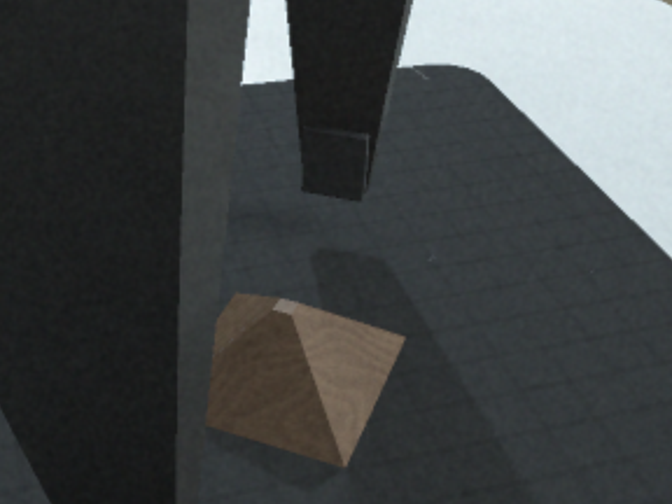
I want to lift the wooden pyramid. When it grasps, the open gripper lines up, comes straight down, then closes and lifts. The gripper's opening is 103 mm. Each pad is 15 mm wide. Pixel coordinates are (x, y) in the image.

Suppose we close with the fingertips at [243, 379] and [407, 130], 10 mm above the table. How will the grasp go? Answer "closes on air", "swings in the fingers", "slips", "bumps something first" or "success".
slips
